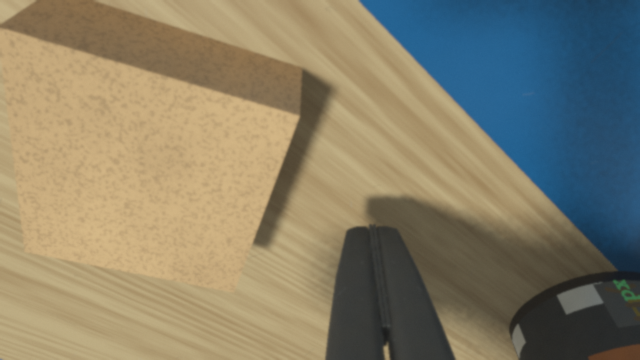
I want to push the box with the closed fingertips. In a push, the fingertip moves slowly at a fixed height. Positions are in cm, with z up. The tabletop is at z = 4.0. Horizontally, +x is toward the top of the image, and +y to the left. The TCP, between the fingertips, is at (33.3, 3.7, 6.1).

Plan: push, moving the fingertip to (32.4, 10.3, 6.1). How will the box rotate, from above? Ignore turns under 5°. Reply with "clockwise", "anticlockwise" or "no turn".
clockwise
